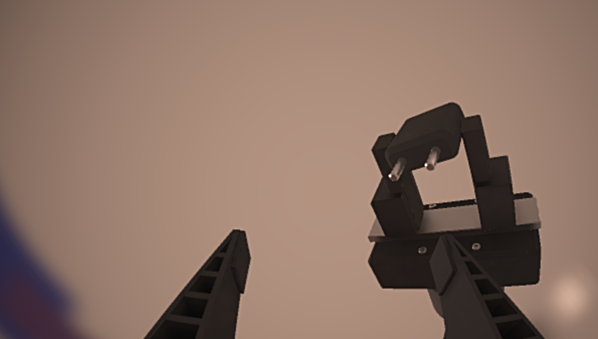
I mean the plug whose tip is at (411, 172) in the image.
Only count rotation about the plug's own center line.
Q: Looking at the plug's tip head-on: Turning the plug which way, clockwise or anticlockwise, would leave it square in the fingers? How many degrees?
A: 9.4° clockwise
